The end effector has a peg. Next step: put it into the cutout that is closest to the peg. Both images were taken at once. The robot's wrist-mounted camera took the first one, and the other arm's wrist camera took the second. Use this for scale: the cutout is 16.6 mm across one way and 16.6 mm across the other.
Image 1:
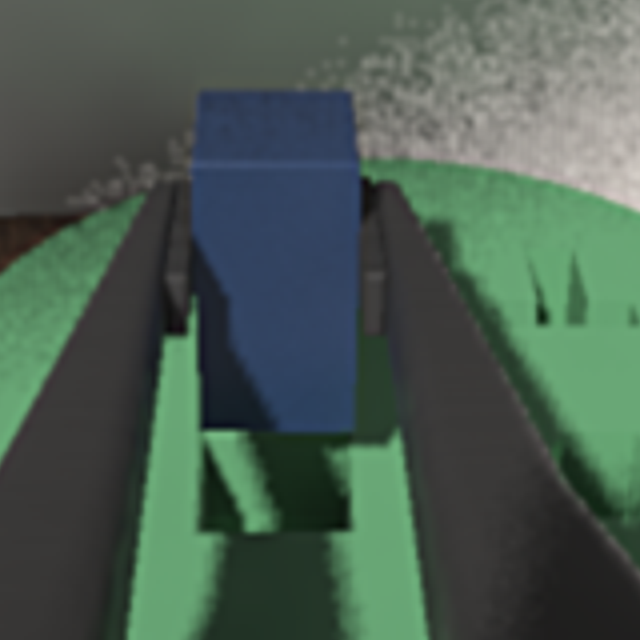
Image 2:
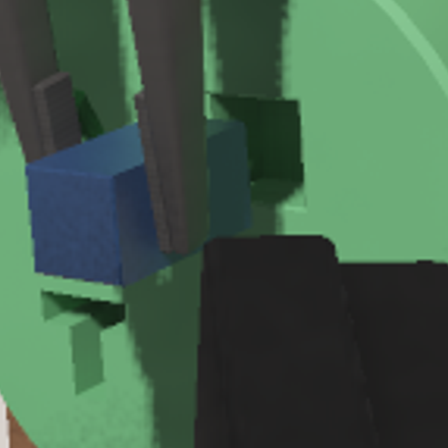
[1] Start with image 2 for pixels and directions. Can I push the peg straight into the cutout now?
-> Yes. It's lined up and straight, so slide it straight in.
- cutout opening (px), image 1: (275, 477)
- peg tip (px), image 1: (276, 387)
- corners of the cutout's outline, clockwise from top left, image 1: (203, 430), (347, 428), (353, 528), (197, 530)
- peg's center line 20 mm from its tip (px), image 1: (275, 227)
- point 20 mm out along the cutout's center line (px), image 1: (275, 329)
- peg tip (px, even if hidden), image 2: (206, 168)
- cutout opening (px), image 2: (255, 151)
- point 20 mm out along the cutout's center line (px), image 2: (177, 183)
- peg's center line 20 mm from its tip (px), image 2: (124, 204)
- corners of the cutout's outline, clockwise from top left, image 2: (207, 94), (297, 102), (304, 208), (215, 197)
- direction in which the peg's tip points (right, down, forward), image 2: [0.63, -0.22, 0.74]
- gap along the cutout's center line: 12.6 mm
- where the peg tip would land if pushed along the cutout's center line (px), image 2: (254, 148)
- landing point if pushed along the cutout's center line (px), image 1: (276, 479)
